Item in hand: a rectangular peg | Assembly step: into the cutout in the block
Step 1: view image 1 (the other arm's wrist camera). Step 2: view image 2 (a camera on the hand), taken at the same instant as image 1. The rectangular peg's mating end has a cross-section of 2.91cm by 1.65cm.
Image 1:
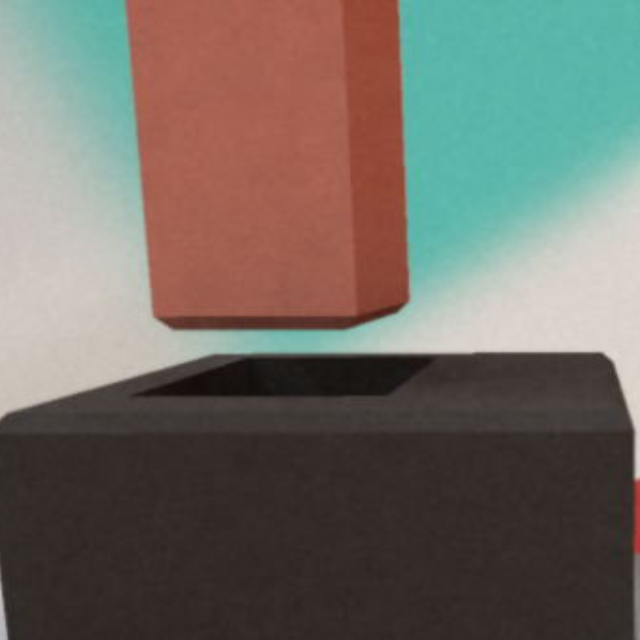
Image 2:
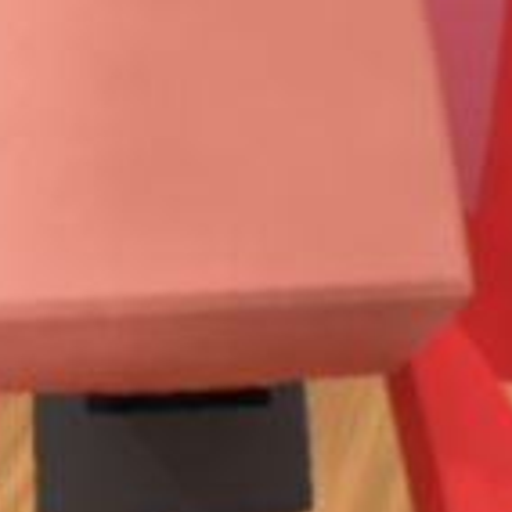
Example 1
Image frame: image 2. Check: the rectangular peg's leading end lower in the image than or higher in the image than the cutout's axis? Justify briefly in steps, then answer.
Leading end at (185, 344), cutout at (176, 355)
Gap along the axis ≈ 4.8 mm
Pushed straight in, it lands at (186, 350)
Its miss has a component of 4.7 px up in the image
Scale that way ≈ 5.42 px/mm
Offset = 4.7 / 5.42 = 0.9 mm
So: higher
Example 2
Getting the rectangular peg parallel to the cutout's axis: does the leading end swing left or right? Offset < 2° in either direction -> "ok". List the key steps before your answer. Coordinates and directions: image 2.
Leading end at (185, 344)
50 mm back along its center line: (181, 255)
If it were straight, that would be at (180, 255)
The difference has a component of 0.9 px right
At about 8.03 px/mm, that's 0.9 / 8.03 = 0.1 mm
Its back end leans asin(0.1 / 50) = 0° that way
So: ok
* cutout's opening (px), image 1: (306, 374)
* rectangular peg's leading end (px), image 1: (299, 320)
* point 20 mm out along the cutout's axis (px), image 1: (292, 148)
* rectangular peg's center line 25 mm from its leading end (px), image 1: (282, 34)
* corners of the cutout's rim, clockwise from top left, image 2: (83, 304), (263, 295), (271, 406), (85, 415)
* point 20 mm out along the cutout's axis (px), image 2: (173, 328)
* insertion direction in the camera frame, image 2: [0.02, 0.32, 0.95]
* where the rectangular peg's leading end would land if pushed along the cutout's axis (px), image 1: (302, 371)
